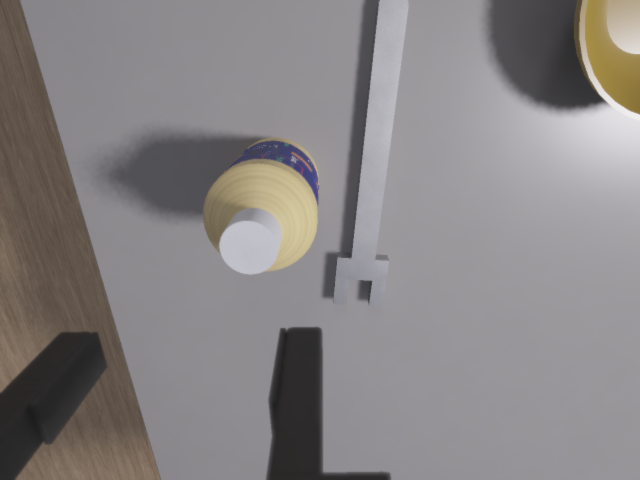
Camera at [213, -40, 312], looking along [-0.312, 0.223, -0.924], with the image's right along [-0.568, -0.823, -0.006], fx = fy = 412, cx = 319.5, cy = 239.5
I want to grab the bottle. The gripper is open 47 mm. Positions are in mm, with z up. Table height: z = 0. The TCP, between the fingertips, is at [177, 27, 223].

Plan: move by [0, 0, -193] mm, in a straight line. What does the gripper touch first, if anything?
The bottle

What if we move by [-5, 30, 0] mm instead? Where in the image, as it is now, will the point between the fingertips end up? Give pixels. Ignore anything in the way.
[123, 410]

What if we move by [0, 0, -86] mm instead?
[247, 229]
